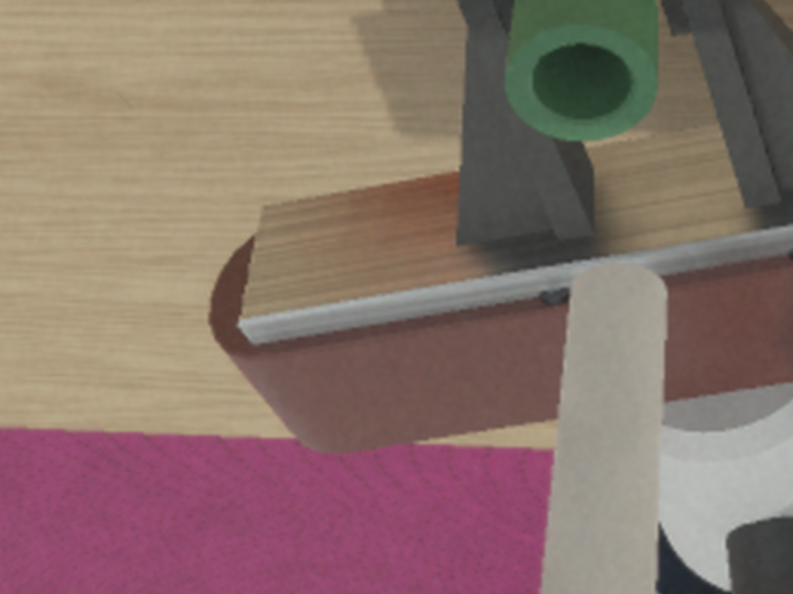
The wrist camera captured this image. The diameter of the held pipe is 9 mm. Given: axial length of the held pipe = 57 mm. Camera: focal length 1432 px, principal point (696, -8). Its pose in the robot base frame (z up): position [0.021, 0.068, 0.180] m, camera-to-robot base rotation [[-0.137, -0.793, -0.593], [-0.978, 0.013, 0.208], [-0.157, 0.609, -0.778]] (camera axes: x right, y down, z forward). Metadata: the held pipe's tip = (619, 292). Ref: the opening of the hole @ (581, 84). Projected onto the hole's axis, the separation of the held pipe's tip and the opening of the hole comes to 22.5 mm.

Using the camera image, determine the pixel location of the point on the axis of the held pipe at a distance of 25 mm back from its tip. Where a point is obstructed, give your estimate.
(601, 544)

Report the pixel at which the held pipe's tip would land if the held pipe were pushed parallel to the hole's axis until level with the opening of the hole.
(622, 131)

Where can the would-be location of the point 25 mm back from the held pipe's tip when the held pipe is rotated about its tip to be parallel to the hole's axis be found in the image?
(613, 532)

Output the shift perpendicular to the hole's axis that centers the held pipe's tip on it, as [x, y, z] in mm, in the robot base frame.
[7.0, 3.0, 0.6]

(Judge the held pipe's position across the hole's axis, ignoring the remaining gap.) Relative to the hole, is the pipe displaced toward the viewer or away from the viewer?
Away from the viewer

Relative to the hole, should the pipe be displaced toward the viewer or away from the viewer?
Toward the viewer

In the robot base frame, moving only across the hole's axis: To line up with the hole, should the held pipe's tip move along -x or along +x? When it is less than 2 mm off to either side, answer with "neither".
+x

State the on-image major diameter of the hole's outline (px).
100 px

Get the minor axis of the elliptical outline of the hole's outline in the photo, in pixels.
76 px

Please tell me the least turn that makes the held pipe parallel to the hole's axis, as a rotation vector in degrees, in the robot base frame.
[3, 4, 1]

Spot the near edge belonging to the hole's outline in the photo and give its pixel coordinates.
(582, 46)

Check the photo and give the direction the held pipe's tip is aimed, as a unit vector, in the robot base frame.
[0.07, 0.13, -0.99]

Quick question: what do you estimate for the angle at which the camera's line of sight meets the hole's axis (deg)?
40°

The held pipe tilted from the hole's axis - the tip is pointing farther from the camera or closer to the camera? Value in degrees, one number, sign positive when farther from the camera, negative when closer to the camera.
-4

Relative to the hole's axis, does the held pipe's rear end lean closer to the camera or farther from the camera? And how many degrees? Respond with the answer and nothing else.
farther, 4°
